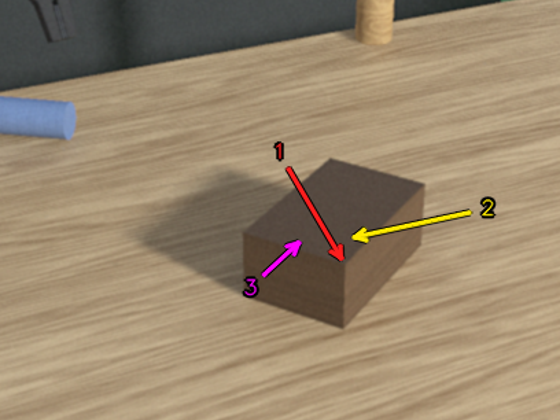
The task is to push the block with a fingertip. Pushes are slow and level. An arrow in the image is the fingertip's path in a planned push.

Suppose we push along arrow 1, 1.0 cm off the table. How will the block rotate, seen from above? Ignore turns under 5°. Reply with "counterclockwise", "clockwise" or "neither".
clockwise
